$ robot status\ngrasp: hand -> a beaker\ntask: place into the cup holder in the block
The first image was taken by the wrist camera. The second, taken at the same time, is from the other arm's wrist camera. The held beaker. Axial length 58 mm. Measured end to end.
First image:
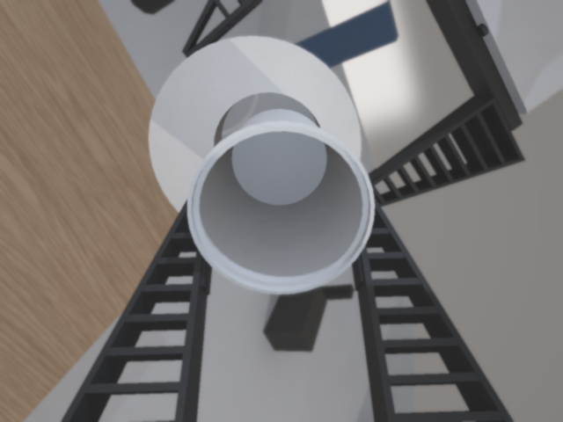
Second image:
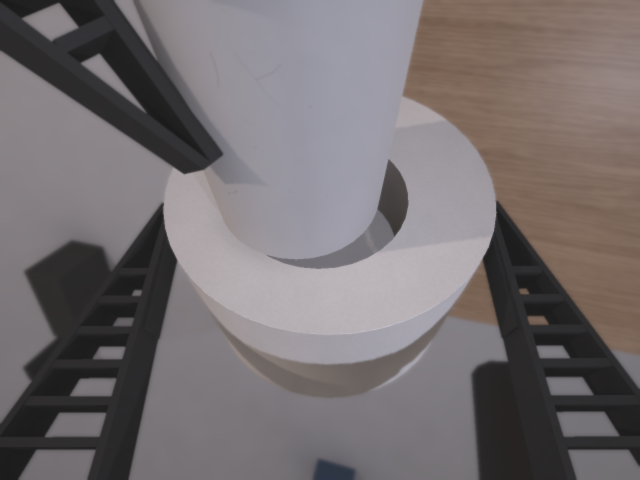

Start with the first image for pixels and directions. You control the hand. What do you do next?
Move the beaker 0.0041 m to the left and 0.0035 m toward the top of the picture. Then push it straight in.
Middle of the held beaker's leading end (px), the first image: (279, 160)
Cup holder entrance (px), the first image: (269, 150)
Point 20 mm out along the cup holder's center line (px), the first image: (268, 163)
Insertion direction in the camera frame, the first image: [-0.03, -0.39, 0.92]
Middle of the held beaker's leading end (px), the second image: (299, 191)
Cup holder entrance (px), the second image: (320, 193)
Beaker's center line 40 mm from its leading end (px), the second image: (286, 33)
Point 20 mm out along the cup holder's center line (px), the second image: (318, 132)
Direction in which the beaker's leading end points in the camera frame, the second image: [0.00, 0.56, 0.83]
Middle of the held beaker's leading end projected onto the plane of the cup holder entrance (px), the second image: (300, 196)
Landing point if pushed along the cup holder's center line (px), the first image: (279, 159)
